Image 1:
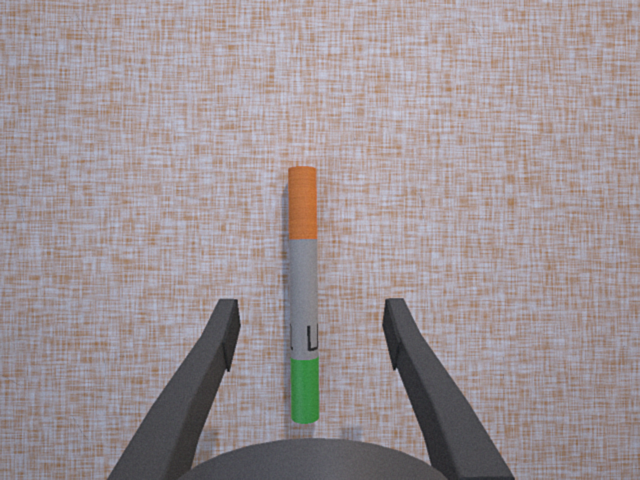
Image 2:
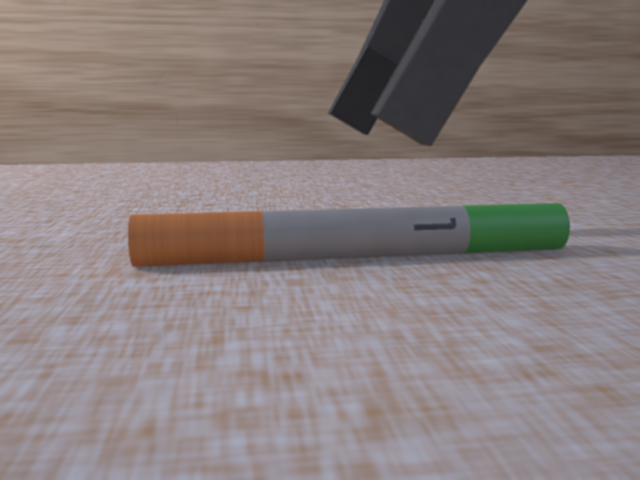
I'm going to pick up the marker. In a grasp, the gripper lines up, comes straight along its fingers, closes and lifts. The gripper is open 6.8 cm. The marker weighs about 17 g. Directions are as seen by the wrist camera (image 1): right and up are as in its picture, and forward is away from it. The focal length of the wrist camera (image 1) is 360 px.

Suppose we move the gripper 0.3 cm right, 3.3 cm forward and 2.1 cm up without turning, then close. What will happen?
It's held firmly, and lifts cleanly.
